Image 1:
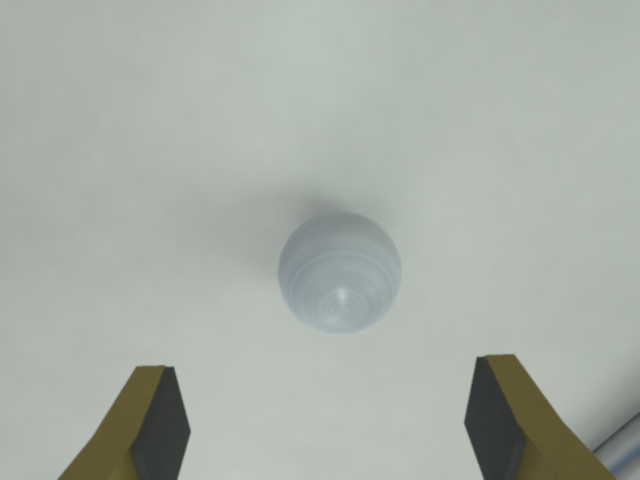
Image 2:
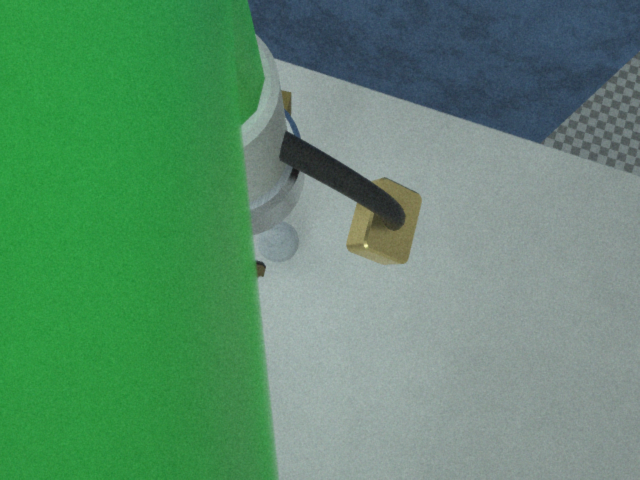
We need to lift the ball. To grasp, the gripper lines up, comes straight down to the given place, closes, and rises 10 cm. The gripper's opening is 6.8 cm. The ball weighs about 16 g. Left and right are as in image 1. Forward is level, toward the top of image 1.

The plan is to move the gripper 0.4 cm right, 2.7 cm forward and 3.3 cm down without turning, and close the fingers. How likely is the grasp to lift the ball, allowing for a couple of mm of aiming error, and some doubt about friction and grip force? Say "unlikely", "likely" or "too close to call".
too close to call
